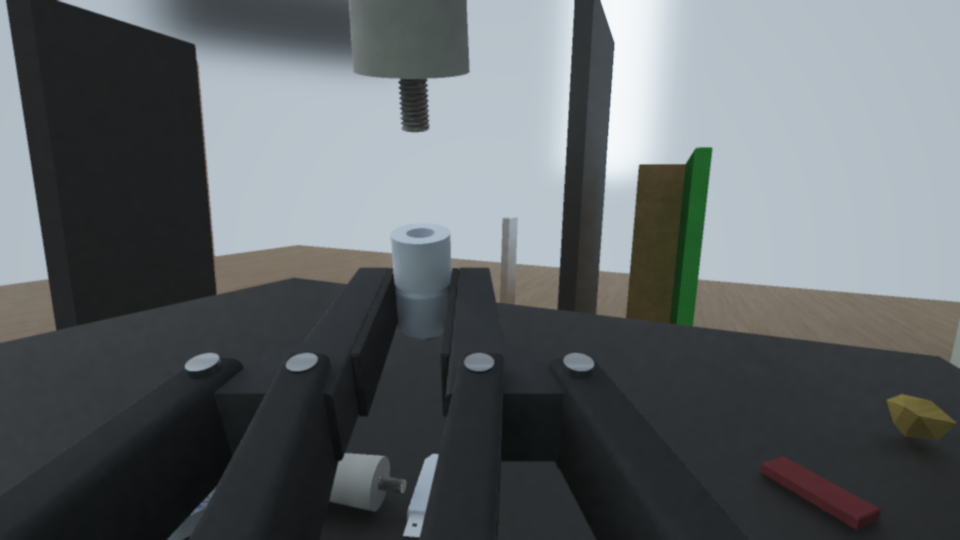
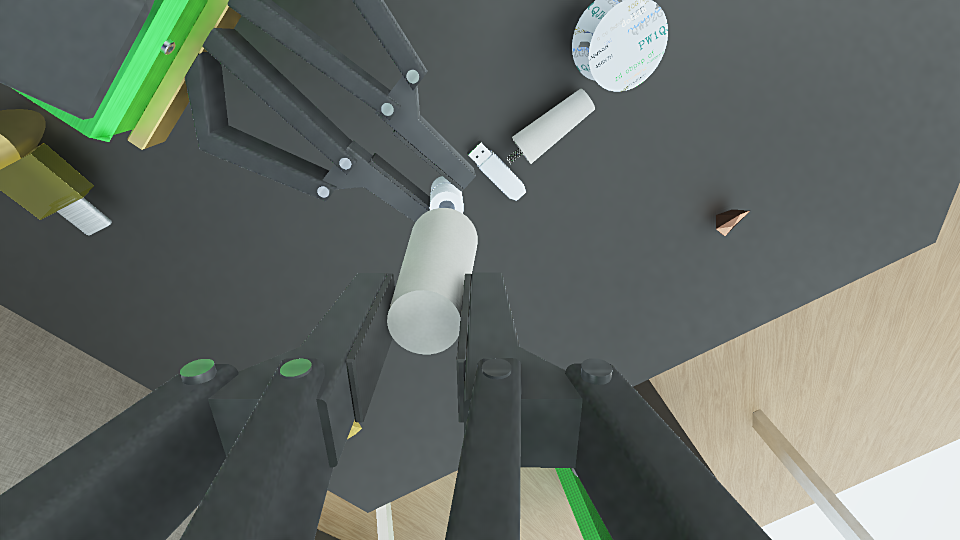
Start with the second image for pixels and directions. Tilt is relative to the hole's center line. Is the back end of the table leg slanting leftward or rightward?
It slants leftward.
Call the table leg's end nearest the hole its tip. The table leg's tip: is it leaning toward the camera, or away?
away
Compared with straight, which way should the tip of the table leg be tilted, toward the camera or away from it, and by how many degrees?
Toward the camera, 3°
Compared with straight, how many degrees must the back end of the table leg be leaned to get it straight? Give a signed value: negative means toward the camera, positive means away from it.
+3°
